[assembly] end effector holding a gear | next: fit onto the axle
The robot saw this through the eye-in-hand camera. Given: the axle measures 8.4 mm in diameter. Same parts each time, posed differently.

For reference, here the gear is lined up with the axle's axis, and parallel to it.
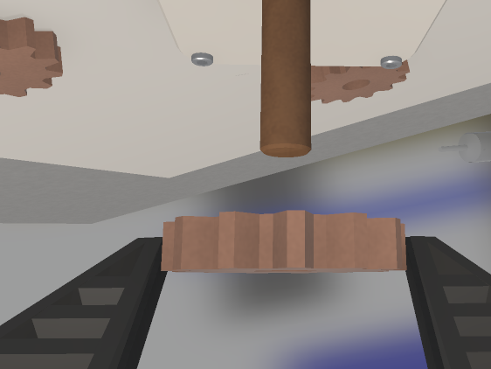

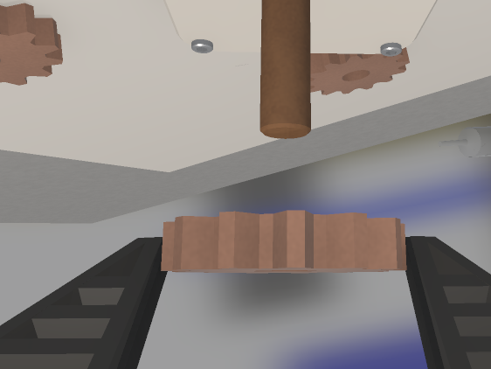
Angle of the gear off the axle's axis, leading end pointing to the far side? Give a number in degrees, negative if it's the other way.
0
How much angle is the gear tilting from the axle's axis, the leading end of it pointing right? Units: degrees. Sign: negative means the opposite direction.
0
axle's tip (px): [285, 133]

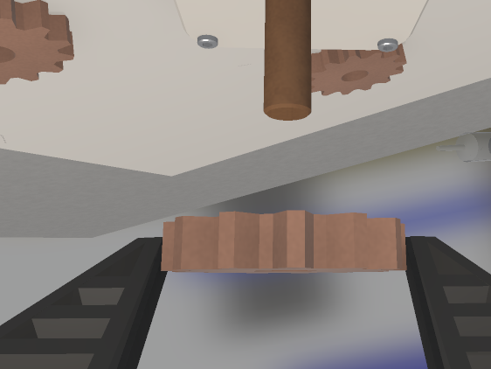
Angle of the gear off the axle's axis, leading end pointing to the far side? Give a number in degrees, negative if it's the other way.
-1
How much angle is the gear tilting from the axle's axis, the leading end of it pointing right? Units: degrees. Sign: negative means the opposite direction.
0
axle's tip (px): [287, 114]

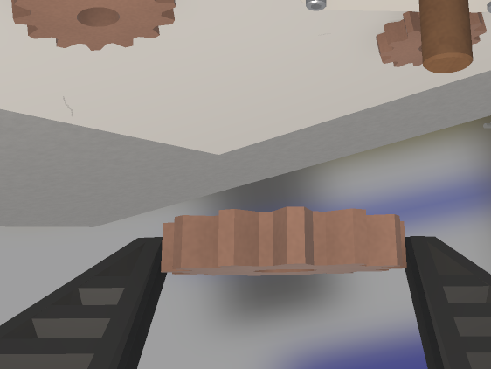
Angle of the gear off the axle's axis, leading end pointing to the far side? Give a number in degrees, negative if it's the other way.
1
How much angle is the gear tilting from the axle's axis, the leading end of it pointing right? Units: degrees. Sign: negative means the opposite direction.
-1
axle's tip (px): [447, 65]

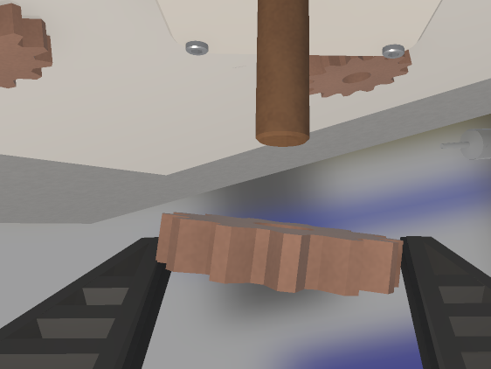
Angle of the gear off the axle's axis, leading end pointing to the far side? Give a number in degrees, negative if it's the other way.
-8
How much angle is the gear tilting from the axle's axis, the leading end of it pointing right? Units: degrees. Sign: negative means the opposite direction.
7
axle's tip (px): [282, 141]

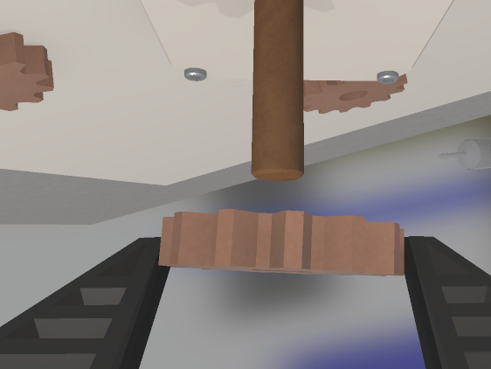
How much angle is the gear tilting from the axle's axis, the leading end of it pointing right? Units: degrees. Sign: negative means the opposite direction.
2
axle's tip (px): [277, 177]

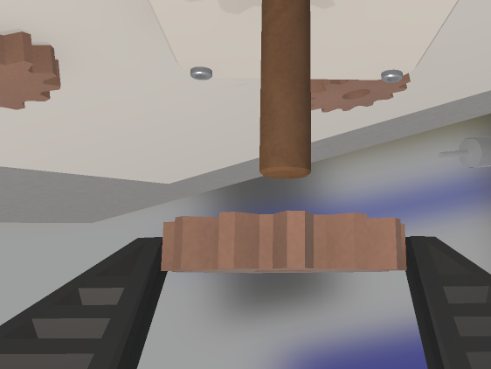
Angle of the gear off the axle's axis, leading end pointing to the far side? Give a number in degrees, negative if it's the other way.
0
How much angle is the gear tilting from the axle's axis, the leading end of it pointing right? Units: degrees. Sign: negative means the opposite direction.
0
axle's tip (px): [285, 174]
